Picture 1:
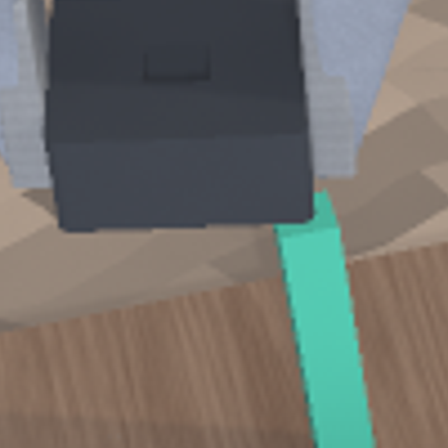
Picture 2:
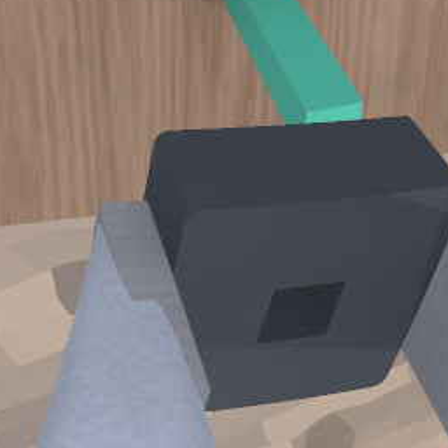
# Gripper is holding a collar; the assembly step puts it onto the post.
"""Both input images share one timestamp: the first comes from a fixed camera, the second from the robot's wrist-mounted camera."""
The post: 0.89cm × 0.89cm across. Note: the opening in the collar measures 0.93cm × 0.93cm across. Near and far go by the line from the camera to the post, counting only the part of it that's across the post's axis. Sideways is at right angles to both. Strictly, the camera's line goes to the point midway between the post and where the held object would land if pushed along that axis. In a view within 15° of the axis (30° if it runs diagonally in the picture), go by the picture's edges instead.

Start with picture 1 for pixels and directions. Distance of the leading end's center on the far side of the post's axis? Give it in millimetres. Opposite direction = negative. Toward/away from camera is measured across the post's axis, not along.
-3
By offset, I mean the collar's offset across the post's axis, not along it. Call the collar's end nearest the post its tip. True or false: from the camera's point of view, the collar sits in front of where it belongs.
True
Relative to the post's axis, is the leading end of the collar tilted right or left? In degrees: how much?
Left, 4°
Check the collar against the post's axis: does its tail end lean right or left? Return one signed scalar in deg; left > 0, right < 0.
-4
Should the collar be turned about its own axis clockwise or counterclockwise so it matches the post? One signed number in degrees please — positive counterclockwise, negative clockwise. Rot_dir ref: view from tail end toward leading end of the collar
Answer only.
10
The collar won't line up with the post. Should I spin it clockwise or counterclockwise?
Spin it 10° counterclockwise.
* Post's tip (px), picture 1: (303, 214)
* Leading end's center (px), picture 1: (188, 152)
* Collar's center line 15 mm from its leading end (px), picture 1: (176, 63)
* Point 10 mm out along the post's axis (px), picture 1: (294, 160)
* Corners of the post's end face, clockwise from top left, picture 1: (268, 202), (326, 190), (338, 226), (280, 238)
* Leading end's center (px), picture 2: (263, 233)
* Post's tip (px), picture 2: (332, 132)
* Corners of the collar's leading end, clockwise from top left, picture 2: (155, 129), (415, 113), (345, 311), (114, 334)
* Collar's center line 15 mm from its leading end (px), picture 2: (300, 312)
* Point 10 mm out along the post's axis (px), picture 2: (355, 173)
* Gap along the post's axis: 16 mm
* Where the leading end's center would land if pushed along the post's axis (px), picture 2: (235, 159)
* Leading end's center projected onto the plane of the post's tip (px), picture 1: (206, 242)
